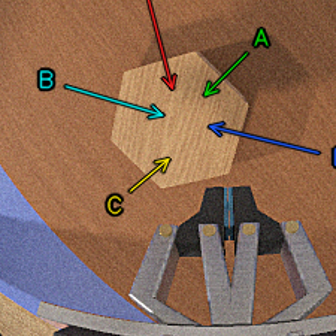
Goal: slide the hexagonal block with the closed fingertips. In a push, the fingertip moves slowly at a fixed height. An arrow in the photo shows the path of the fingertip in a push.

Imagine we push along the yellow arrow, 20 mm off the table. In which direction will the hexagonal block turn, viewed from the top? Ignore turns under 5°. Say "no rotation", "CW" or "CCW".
CCW
